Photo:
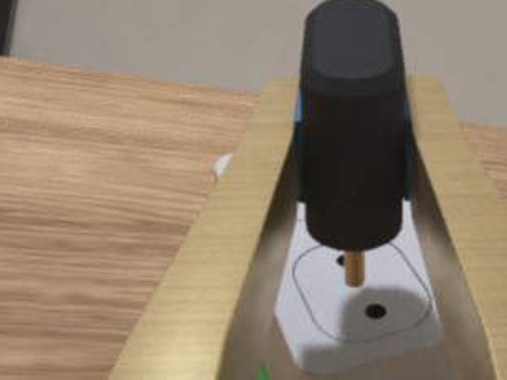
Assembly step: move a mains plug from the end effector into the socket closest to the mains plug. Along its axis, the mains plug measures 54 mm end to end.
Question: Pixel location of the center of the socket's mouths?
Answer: [360, 284]
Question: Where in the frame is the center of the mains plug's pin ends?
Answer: [354, 251]
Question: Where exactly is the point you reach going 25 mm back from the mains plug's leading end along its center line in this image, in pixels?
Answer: [353, 157]
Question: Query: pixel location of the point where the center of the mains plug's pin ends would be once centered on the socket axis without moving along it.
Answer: [359, 235]
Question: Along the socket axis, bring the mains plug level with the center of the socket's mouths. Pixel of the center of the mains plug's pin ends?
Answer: [355, 301]
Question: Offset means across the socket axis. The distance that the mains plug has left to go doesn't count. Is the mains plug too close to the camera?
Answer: Yes.
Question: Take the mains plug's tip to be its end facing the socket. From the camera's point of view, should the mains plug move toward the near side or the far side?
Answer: Toward the far side.
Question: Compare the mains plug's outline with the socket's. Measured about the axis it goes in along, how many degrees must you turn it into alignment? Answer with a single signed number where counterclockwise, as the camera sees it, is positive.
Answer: +20.7 degrees
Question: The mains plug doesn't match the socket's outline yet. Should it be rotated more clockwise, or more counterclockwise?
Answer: It should be rotated more counterclockwise.
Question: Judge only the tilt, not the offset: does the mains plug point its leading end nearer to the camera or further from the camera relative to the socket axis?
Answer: further
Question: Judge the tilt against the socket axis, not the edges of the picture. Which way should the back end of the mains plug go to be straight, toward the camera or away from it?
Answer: Away from the camera, by 3.3°.
